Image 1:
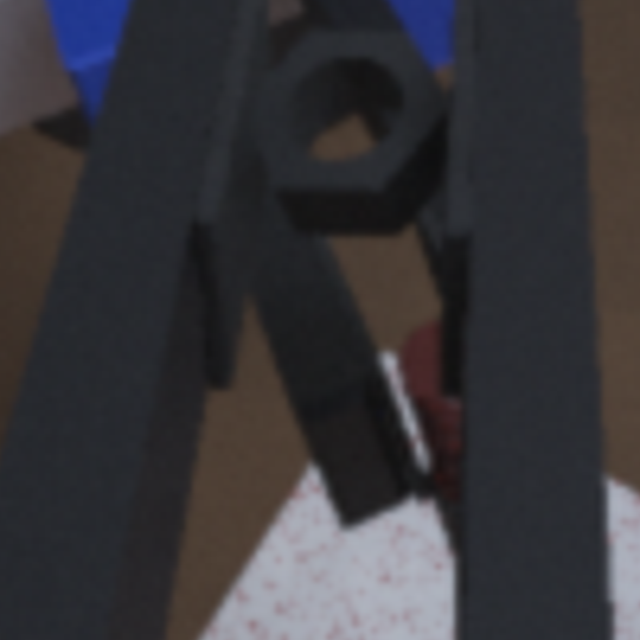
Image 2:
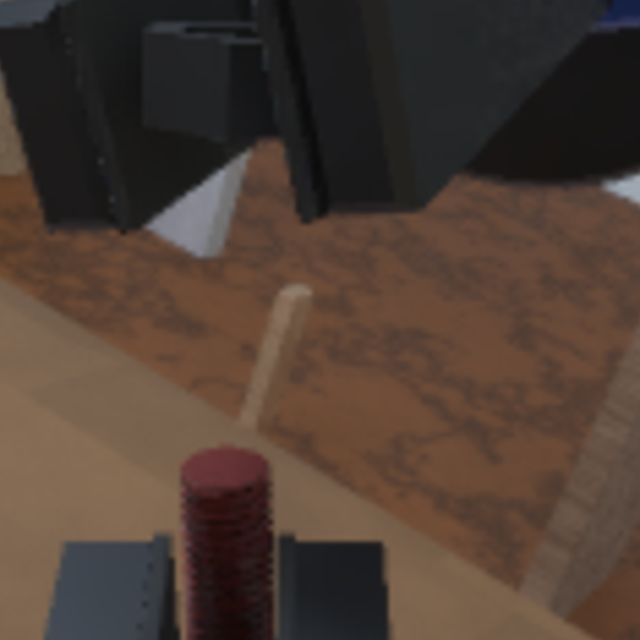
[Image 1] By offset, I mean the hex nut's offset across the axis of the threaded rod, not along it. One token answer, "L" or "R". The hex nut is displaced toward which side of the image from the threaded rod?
L

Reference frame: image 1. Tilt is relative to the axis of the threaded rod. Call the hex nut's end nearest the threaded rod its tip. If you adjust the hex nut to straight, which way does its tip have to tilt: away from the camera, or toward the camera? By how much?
Toward the camera, 6 degrees
